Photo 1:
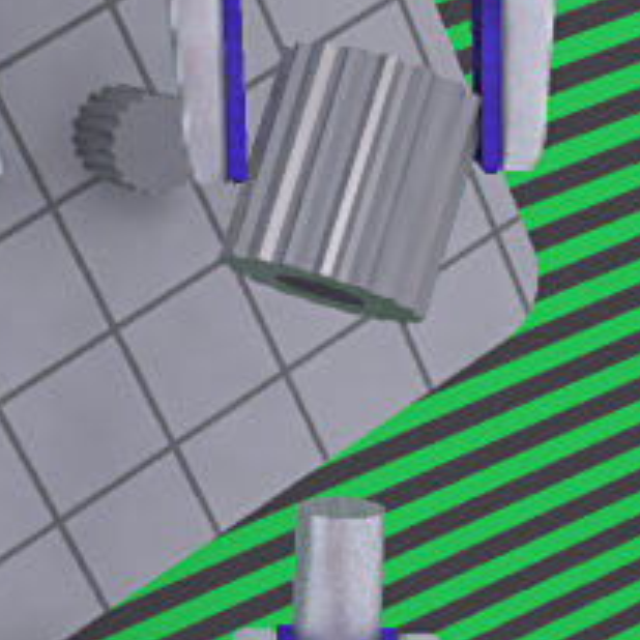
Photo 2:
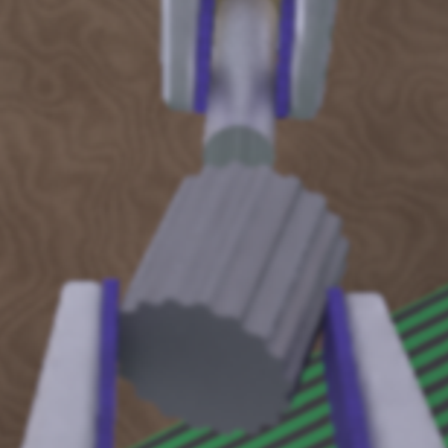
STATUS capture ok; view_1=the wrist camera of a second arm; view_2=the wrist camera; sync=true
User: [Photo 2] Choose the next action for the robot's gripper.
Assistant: Tilt the held knob's tail end 16 degrees right and 16 degrees towards the camera, pivoting on its leading end. Move the held knob 2.7 mm left and 2.6 mm away from the camera. Then push it straight on.
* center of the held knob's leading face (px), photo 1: (320, 290)
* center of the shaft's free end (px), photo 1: (341, 507)
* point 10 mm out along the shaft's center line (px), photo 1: (345, 400)
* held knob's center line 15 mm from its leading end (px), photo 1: (370, 130)
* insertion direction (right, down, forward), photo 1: [-0.02, 0.98, 0.20]
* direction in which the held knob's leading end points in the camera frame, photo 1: [-0.30, 0.95, -0.07]
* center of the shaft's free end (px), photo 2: (238, 156)
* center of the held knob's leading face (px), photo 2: (260, 230)
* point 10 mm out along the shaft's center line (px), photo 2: (235, 200)
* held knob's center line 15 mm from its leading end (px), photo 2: (213, 335)
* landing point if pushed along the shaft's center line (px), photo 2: (263, 137)
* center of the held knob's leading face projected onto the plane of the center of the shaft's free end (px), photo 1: (312, 514)
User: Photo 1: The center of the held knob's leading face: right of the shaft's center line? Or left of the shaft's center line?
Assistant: left
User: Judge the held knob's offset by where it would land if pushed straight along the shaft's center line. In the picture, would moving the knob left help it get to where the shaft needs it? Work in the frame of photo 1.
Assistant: No
